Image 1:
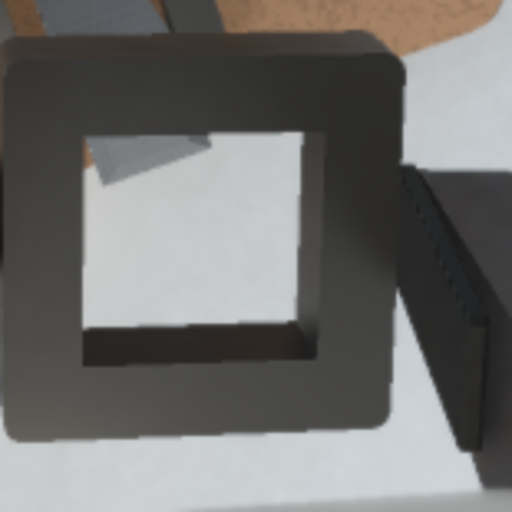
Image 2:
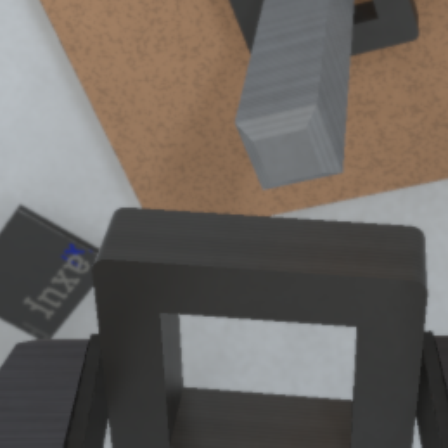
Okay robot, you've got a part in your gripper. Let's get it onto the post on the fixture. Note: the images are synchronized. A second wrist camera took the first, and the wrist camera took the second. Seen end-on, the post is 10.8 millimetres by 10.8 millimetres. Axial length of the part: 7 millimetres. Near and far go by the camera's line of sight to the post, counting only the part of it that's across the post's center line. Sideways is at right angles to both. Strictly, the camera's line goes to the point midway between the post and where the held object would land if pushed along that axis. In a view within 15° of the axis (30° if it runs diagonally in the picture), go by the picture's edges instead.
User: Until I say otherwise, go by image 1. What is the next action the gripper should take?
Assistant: Twist the part 19.0° counterclockwise, as seen from its back end. Then slide it straight on.
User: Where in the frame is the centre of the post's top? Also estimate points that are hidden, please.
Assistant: [142, 120]
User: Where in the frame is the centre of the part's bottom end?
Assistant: [186, 217]
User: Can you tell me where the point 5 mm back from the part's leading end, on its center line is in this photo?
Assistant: [197, 238]
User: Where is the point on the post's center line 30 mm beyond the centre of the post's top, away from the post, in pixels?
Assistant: [195, 227]
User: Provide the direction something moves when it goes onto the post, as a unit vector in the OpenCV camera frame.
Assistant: [-0.10, -0.20, 0.97]
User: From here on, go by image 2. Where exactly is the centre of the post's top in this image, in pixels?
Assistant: [287, 157]
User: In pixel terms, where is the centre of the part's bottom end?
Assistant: [267, 330]
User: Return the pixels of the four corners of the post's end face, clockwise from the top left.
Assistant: [252, 141], [305, 129], [322, 173], [270, 184]
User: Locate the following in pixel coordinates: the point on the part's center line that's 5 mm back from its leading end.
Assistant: [261, 369]
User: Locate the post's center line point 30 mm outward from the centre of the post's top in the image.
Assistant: [260, 338]
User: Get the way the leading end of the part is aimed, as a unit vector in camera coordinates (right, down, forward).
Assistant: [0.09, -0.47, 0.88]
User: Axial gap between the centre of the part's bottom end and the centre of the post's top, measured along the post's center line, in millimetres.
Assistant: 28.6 mm
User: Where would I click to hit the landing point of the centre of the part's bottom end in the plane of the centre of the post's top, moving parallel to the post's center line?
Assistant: [291, 160]
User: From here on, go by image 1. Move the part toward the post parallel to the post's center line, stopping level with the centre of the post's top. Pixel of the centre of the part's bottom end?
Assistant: [137, 116]
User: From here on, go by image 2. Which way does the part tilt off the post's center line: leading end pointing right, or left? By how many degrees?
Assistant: right, 0.2°
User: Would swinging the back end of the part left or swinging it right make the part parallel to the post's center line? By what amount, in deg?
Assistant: right, 0.2°
